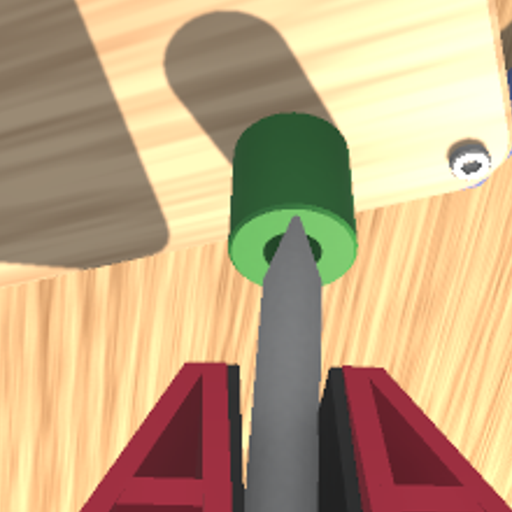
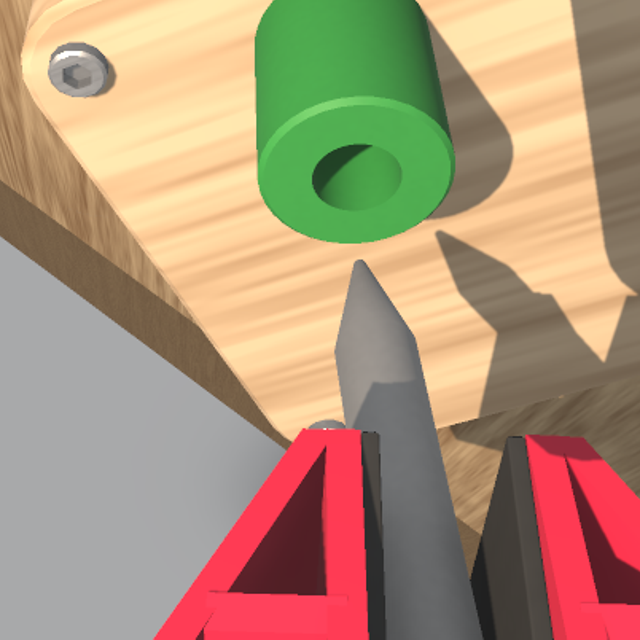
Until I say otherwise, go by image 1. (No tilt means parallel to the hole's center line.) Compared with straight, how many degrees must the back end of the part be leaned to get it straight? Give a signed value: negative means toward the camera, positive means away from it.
-2.8°

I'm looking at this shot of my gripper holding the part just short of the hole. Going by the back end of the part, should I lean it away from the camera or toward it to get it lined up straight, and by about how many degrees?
Toward the camera, 2.8°

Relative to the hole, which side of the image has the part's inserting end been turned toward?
Right

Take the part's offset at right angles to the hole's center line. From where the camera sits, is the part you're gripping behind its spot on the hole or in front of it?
In front
